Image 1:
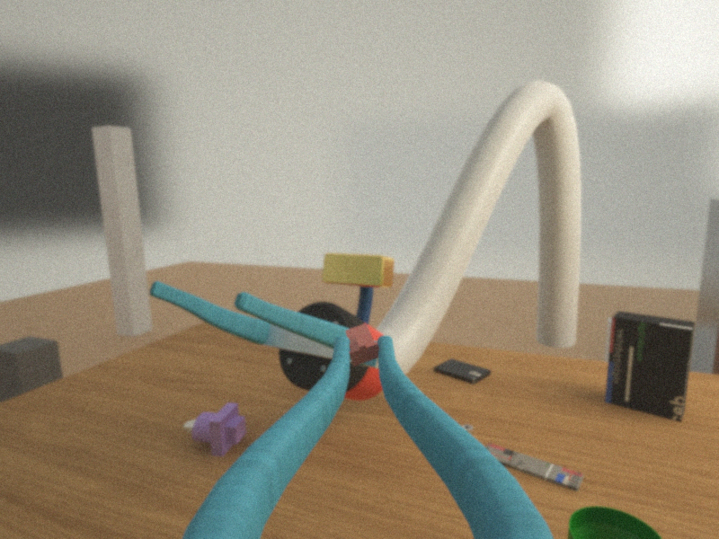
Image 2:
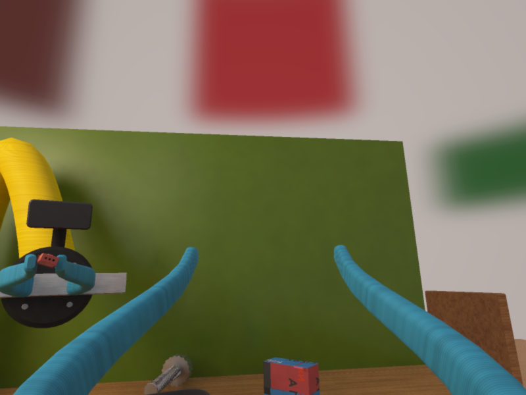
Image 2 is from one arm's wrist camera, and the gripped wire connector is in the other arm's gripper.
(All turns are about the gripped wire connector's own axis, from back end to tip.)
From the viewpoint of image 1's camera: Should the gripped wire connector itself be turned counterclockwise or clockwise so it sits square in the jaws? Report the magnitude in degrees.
clockwise, 16.7°
